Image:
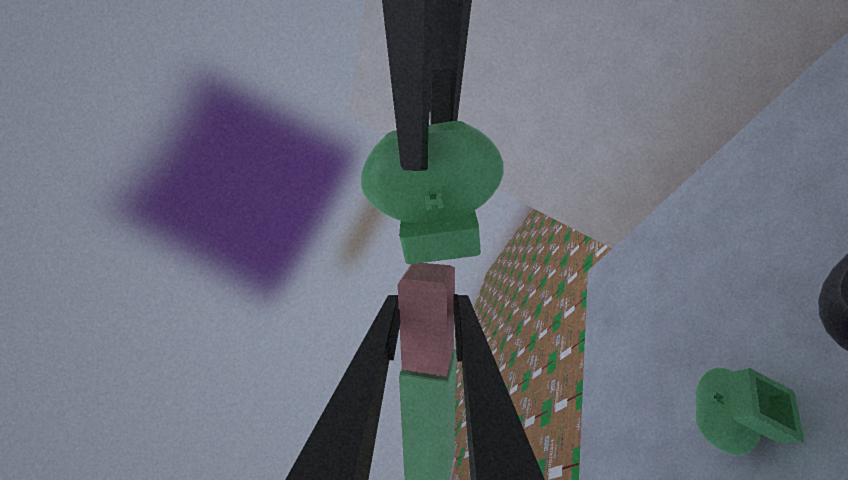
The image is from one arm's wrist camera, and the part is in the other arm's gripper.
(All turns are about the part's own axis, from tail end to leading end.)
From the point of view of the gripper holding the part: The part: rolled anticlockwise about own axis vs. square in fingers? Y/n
yes
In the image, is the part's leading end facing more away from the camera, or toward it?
away
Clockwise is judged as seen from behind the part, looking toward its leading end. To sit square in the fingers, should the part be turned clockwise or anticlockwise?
clockwise
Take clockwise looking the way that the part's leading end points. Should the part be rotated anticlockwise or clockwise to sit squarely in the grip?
clockwise
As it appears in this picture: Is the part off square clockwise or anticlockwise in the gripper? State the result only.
anticlockwise
